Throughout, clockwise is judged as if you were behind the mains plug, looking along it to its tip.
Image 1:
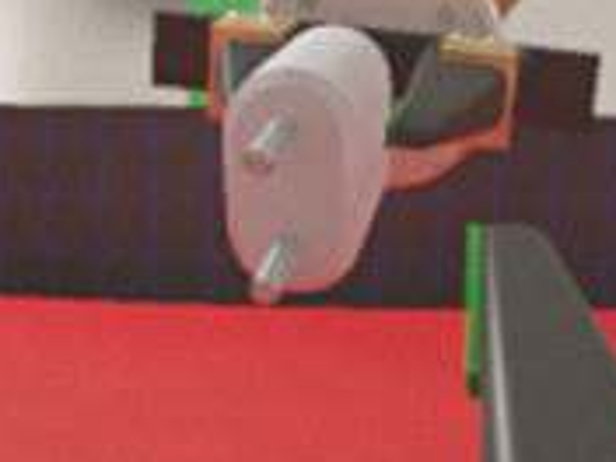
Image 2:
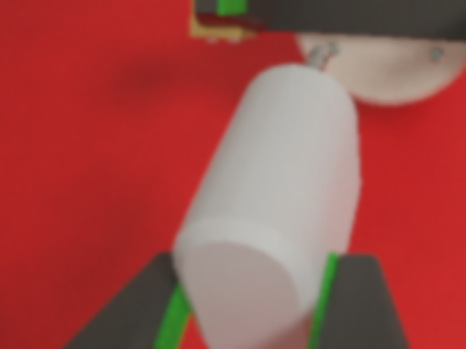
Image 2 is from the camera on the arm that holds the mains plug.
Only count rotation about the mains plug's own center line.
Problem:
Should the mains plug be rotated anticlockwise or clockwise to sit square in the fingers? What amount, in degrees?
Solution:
Anticlockwise, 5 deg
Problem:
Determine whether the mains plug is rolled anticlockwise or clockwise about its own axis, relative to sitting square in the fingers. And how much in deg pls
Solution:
Clockwise, 5 deg
